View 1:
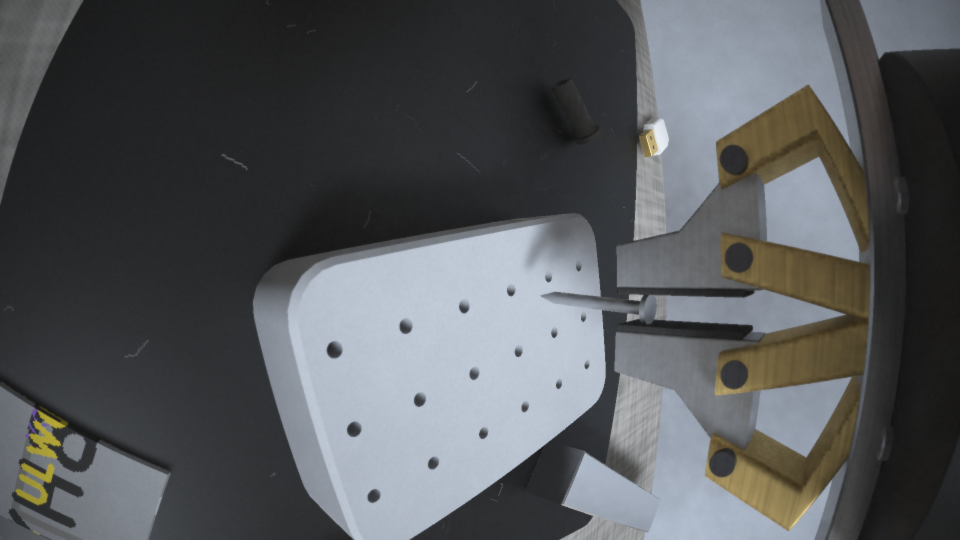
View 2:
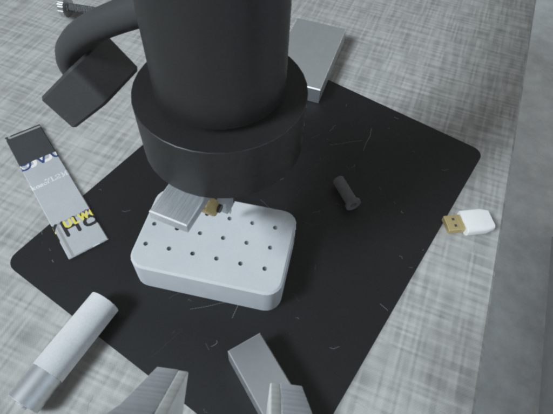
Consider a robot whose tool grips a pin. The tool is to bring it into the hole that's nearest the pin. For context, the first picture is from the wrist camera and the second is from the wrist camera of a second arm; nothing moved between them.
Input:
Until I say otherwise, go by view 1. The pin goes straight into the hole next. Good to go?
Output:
Not yet. Tilt the pin's rear end 3° toward the top of the picture and 2° away from the viewer, pivoting on its leading end. Shift the pin 1 mm toward the top of the picture and 1 mm toward the viewer. Then guide it straight in.
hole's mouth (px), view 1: [511, 290]
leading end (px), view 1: [541, 295]
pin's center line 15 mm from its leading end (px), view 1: [599, 303]
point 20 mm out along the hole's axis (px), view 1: [587, 293]
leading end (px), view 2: [230, 213]
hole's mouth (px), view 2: [229, 218]
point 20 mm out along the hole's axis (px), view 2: [228, 199]
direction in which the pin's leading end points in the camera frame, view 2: [0.03, 0.55, 0.84]
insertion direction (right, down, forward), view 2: [-0.04, 0.58, 0.82]
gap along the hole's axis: 7 mm
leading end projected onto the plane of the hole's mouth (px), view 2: [230, 220]
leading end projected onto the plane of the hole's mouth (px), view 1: [514, 294]

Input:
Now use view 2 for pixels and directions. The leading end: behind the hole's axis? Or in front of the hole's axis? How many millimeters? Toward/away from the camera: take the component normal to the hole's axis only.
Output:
2 mm in front

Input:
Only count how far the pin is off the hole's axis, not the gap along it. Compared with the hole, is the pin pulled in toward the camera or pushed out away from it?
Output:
Pulled in
